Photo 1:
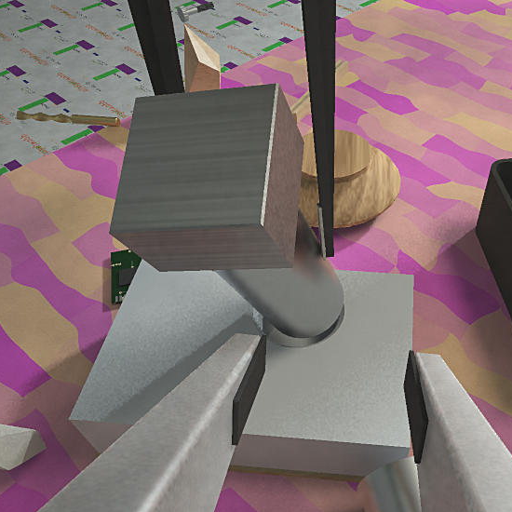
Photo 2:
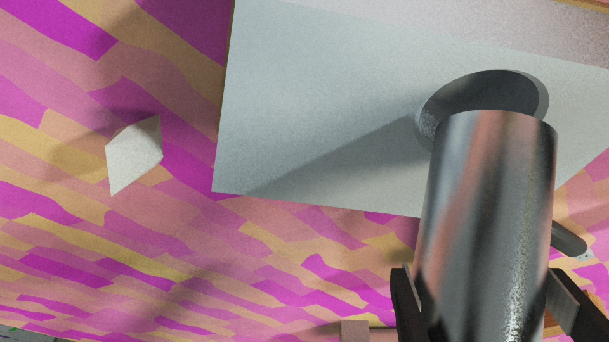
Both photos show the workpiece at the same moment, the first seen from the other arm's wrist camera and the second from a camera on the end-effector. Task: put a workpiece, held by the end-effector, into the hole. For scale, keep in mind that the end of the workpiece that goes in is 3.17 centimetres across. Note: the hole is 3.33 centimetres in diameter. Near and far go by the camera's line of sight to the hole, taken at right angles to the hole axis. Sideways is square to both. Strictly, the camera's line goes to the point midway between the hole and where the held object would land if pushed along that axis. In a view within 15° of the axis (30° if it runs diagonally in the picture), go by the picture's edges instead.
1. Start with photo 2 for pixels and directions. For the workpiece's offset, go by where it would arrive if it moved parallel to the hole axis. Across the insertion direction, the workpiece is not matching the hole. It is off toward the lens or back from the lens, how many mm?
Back from the lens, 2 mm.
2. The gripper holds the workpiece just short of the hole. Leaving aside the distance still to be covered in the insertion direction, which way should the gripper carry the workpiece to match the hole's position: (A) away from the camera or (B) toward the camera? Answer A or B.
B
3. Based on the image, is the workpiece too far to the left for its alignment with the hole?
No
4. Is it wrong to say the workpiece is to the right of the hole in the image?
No
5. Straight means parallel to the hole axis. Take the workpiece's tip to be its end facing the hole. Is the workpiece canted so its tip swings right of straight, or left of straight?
Right
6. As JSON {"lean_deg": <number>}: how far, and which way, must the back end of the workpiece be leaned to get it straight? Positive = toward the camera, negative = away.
{"lean_deg": 10}
